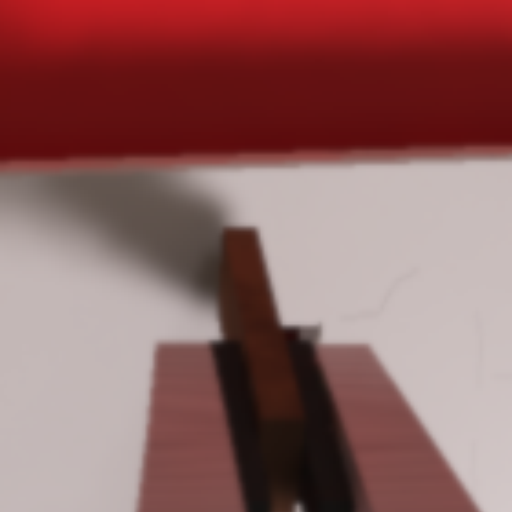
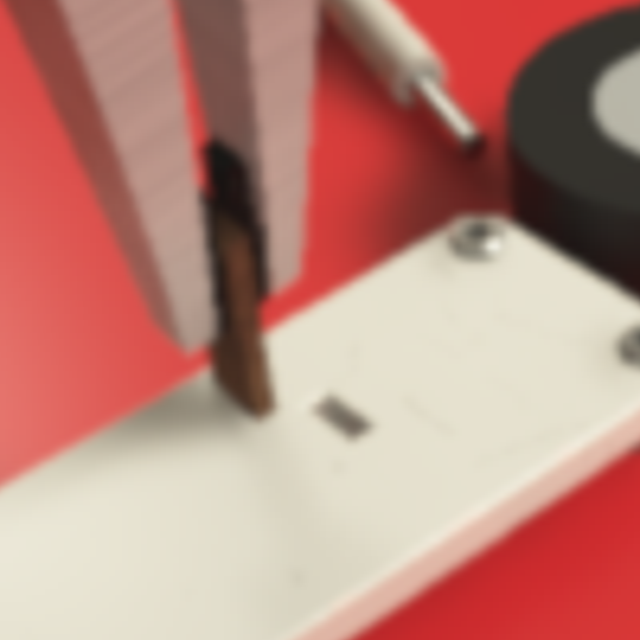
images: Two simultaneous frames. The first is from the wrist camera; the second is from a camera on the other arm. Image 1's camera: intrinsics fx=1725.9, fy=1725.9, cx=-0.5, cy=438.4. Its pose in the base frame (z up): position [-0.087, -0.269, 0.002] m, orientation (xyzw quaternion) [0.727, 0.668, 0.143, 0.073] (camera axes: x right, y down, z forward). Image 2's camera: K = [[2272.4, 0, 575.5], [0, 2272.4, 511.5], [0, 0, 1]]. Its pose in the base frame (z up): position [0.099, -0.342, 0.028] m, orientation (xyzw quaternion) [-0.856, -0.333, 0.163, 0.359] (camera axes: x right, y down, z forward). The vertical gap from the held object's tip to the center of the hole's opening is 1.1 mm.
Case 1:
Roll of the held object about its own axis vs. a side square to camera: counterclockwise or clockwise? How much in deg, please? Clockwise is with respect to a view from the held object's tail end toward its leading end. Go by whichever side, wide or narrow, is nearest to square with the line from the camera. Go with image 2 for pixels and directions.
Unclear from this view: probably between 18.0° counterclockwise and 51.0° counterclockwise. A closer look or another angle would help.
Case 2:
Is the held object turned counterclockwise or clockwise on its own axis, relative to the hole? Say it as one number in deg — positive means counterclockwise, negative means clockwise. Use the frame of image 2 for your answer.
0.1
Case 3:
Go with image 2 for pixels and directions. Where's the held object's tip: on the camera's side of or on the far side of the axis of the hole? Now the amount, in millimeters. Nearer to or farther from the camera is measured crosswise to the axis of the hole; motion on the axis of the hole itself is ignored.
Far side, 4.4 mm
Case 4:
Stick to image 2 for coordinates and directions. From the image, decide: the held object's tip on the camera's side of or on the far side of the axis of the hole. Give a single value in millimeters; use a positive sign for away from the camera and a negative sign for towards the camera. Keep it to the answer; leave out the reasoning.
4.4
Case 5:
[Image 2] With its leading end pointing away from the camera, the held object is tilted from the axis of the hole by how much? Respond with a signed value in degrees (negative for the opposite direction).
15.4
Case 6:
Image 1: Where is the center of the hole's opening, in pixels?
(298, 372)
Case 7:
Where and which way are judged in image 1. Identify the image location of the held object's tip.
(237, 271)
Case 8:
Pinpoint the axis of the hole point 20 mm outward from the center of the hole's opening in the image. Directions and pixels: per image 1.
(377, 447)
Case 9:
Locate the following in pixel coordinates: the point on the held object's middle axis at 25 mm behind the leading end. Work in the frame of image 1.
(271, 433)
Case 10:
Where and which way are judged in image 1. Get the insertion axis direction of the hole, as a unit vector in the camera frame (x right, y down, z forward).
[-0.11, -0.30, 0.95]
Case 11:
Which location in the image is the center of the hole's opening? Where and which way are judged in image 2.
(339, 416)
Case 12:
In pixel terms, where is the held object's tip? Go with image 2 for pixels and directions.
(245, 395)
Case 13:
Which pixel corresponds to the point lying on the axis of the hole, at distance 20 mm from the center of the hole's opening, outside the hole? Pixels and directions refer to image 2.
(316, 264)
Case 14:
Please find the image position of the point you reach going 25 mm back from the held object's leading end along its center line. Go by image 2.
(217, 249)
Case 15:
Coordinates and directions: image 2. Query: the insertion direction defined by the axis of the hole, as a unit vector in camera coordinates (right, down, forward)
[0.04, 0.72, 0.69]
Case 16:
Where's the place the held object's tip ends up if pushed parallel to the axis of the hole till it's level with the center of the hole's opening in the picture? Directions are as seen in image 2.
(246, 403)
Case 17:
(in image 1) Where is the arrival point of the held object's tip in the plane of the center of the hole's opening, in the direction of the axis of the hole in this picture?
(233, 268)
